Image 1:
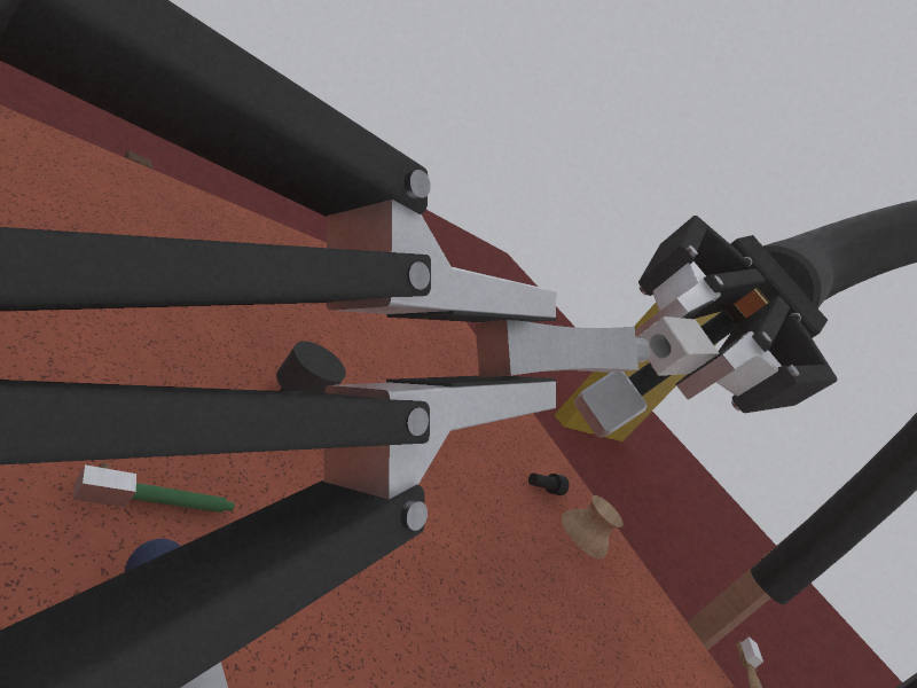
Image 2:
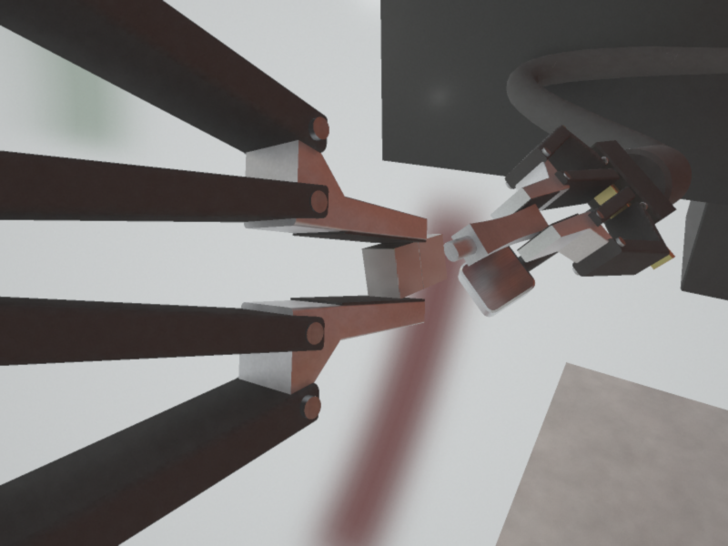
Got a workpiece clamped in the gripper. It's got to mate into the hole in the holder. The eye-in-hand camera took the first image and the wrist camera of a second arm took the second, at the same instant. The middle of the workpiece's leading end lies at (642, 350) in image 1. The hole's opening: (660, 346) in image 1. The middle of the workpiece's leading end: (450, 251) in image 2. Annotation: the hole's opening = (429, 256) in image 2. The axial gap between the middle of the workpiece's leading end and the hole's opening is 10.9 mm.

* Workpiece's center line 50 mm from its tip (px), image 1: (540, 349)
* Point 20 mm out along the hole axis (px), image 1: (628, 345)
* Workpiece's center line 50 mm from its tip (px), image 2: (516, 227)
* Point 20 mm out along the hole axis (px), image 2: (462, 244)
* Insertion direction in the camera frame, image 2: [-0.66, 0.21, -0.72]
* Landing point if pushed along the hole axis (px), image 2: (432, 258)
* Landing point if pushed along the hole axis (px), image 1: (659, 350)
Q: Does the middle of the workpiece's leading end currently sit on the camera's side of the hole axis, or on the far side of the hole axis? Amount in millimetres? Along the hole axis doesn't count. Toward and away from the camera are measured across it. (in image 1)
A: Far side, 0.3 mm
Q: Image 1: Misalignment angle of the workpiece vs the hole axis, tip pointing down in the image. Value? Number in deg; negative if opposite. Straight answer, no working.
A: 0
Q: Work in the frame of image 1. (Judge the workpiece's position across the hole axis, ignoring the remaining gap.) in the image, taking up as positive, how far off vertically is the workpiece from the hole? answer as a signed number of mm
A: -1.2 mm
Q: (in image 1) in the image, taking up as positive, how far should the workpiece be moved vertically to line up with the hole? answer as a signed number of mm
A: +1.2 mm
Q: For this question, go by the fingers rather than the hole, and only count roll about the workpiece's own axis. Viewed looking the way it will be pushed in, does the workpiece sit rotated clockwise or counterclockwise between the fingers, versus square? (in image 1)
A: counterclockwise
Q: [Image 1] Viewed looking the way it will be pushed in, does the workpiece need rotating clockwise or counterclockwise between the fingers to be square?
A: clockwise
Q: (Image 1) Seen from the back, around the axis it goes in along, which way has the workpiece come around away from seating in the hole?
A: Clockwise
